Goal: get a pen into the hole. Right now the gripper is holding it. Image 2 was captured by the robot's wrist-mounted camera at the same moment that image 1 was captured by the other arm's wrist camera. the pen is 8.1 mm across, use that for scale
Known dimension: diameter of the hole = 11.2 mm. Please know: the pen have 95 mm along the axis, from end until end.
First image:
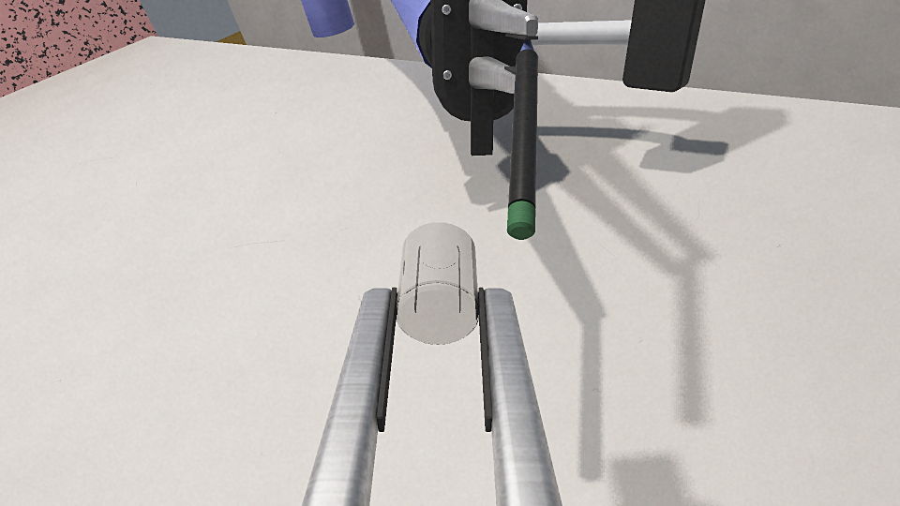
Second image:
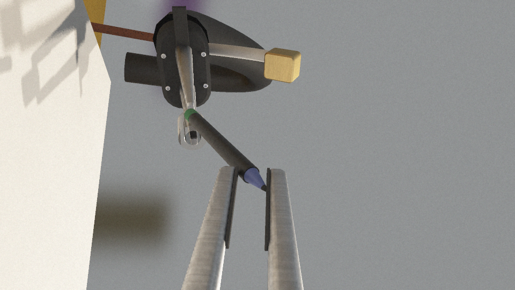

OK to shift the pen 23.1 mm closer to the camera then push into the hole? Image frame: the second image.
Not yet. That move goes the wrong way. Swing the pen's tail end 16 degrees left and 6 degrees farther from the camera, pivoting on its leading end. Shift the pen 23.1 mm farther from the camera. Then slide it straight in.
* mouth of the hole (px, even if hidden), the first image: x=438, y=252
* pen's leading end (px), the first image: x=520, y=233
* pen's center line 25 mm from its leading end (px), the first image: x=523, y=169
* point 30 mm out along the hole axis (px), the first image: x=440, y=192
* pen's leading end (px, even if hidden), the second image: x=190, y=114
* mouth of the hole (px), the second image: x=193, y=138
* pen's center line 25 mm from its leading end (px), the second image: x=204, y=128
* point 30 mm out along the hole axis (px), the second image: x=196, y=163
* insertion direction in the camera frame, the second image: [-0.23, -0.53, 0.82]
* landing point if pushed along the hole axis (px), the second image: x=189, y=107
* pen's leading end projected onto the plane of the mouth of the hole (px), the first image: x=524, y=253

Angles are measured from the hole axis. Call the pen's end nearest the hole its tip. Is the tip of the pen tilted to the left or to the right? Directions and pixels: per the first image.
The tip is tilted to the left.

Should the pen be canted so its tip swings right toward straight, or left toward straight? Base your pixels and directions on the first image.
Right

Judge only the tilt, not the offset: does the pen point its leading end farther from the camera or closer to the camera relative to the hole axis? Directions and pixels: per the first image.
farther

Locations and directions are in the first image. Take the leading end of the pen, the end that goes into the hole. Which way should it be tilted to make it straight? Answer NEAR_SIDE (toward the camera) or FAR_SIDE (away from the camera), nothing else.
NEAR_SIDE
